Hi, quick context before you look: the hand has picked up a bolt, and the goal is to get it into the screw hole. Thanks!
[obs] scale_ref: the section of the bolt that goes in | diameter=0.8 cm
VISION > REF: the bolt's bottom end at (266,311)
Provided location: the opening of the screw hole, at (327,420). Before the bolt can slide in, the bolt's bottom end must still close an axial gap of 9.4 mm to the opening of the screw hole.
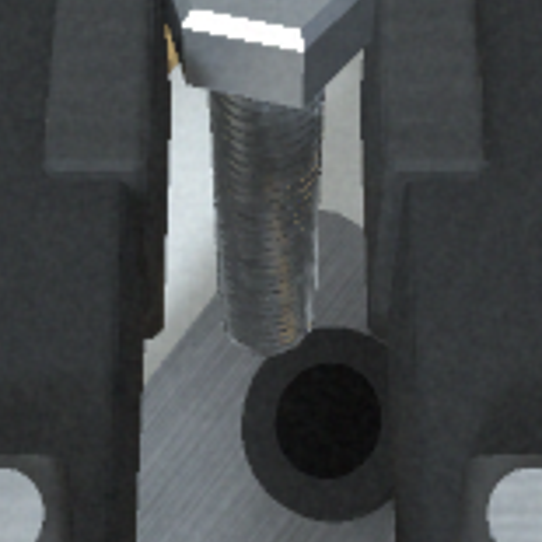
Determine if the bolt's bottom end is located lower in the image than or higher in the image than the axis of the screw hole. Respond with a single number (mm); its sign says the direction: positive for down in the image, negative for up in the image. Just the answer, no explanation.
-7.1

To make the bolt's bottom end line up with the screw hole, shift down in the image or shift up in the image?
down
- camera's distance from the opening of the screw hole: 16.5 cm
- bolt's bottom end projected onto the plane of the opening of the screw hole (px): (300,335)
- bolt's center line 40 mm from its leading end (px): (266,69)

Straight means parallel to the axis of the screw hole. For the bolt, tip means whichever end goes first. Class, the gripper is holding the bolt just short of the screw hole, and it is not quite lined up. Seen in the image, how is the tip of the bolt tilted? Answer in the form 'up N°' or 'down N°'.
down 9.3°

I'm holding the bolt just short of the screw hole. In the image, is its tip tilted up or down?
Down

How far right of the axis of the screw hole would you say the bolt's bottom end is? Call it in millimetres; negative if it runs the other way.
-2.3

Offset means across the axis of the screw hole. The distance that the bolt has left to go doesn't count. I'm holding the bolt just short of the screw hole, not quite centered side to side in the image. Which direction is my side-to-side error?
Leftward.
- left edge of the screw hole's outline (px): (275,423)
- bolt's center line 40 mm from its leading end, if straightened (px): (70,173)

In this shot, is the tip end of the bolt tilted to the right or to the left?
It's tilted to the left.

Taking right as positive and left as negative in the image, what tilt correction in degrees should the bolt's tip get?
18.2°
